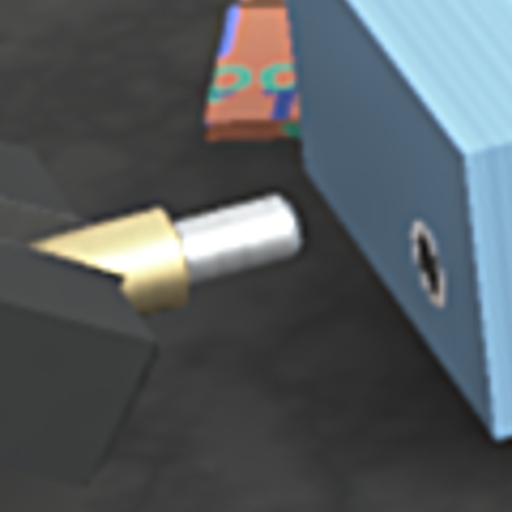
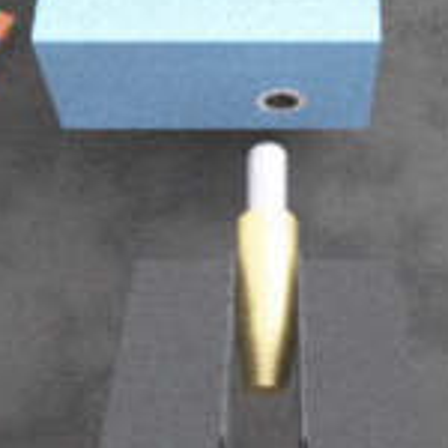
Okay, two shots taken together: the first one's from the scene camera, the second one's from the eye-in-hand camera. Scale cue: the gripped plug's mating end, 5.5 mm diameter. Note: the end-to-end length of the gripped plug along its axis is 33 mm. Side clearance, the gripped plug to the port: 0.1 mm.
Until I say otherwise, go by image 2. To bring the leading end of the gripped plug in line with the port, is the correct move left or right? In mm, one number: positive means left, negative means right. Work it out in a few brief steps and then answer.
Tip at (267,149), port at (281,101)
Gap along the axis ≈ 11.2 mm
Pushed straight in, it lands at (267,82)
Its miss has a component of 13.6 px left
Scale that way ≈ 6.33 px/mm
Offset = 13.6 / 6.33 = 2.1 mm
Answer: -2.1
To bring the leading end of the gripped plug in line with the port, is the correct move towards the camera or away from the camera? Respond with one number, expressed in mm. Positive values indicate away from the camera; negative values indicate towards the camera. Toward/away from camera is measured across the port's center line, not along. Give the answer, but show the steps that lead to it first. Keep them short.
Image 2: tip at (267,149), port at (281,101)
Image 1: tip at (292,224), port at (428,264)
Let g be the gap along the axis, d the offset away from image 2's camera, and s the offset to the right in image 2
s ≈ -2.1 mm
In image 2 it looks 7.1 mm out along the axis: 0.89 g + 0.46 d = 7.1
In image 1 it looks -6.4 mm across the axis (down is positive): 0.84 d + 0.54 s = -6.4
Solving: g = 11.2 mm, d = -6.3 mm
Answer: 6.3
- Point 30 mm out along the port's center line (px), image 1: (100,354)
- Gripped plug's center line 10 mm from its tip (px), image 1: (182,254)
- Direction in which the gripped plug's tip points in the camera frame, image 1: [0.90, -0.25, 0.36]
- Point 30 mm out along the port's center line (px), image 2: (281,292)
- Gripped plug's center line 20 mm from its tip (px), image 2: (266,286)
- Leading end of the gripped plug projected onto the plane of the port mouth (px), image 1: (413,191)
